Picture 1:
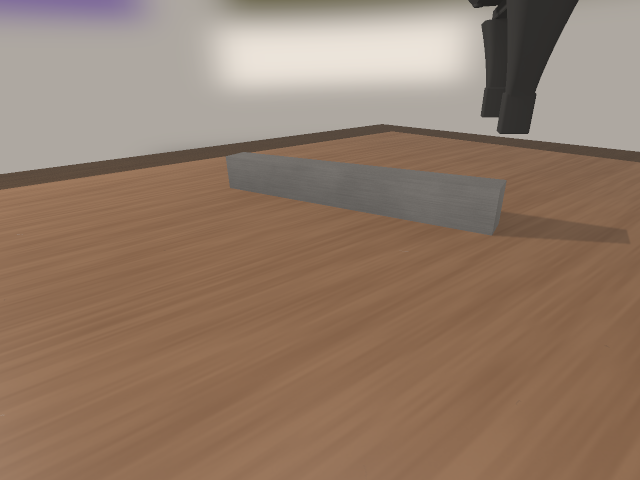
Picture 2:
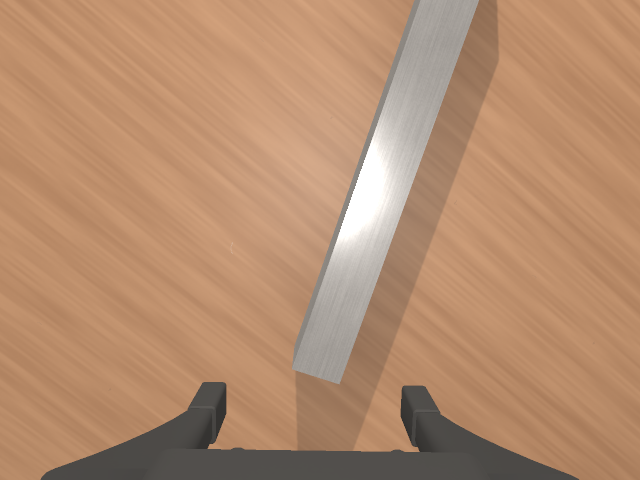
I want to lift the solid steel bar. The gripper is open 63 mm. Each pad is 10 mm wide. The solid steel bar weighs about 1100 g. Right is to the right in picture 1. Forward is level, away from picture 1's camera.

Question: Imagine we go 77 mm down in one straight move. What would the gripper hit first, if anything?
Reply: The table
